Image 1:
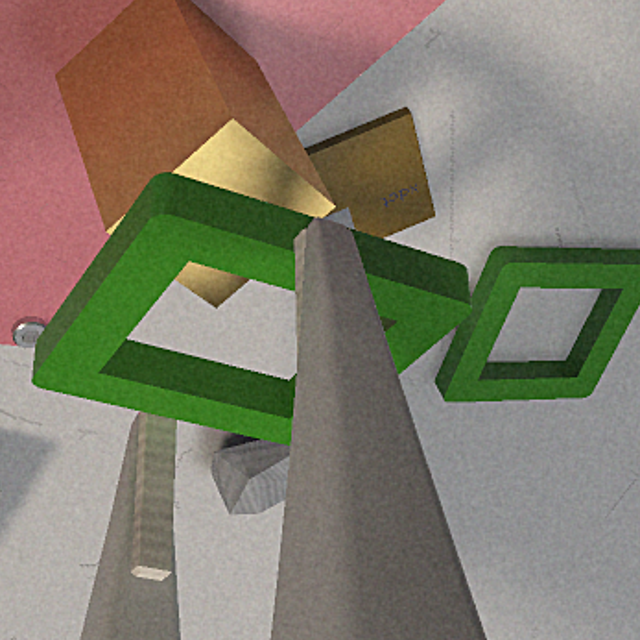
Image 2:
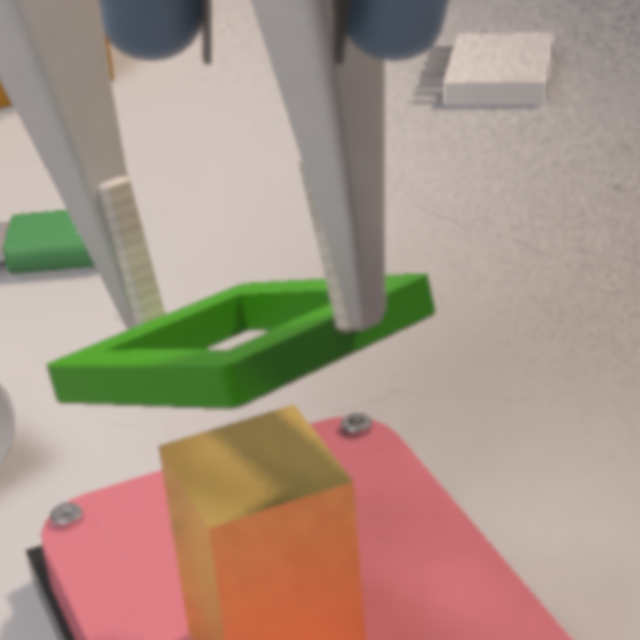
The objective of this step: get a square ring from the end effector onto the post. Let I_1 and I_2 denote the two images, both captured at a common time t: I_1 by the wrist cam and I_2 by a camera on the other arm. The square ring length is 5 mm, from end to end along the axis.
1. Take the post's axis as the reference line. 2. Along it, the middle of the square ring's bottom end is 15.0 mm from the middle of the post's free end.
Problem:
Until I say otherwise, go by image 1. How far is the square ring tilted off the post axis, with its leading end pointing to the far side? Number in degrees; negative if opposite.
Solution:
-10

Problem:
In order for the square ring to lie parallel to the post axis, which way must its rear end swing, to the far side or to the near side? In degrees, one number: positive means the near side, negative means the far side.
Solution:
10

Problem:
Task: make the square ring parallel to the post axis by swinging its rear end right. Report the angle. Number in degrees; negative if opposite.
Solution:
19

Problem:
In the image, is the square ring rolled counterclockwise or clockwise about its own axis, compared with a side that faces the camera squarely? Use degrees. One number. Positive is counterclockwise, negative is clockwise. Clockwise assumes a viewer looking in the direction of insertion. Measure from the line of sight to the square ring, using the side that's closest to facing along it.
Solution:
-26

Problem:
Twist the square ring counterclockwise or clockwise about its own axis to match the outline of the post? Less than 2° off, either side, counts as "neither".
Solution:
Clockwise

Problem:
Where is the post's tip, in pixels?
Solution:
(224, 218)

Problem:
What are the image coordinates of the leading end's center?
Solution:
(244, 306)

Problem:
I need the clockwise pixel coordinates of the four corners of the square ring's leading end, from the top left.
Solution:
(158, 165), (474, 265), (308, 412), (31, 345)

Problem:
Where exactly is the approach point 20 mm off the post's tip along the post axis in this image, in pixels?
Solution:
(273, 332)

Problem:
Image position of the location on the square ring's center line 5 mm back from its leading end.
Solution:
(244, 346)

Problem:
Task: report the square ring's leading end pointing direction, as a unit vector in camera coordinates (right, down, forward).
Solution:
[-0.02, -0.82, 0.57]

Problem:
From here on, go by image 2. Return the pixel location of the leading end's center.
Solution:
(244, 359)

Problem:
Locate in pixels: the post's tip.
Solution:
(253, 463)

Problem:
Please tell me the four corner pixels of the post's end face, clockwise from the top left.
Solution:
(157, 445), (293, 403), (353, 481), (208, 528)

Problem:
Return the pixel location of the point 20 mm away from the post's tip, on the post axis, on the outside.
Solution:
(237, 332)

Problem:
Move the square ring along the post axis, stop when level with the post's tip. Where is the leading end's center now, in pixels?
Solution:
(255, 454)

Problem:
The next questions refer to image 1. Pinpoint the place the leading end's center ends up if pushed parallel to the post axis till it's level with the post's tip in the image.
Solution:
(209, 223)

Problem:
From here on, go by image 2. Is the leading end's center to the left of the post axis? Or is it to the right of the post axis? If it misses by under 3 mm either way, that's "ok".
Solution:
ok

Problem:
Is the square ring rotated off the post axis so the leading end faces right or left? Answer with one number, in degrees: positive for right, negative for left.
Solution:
7

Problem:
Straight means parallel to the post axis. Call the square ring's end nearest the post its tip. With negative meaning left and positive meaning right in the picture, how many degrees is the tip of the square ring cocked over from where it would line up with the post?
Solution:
7°
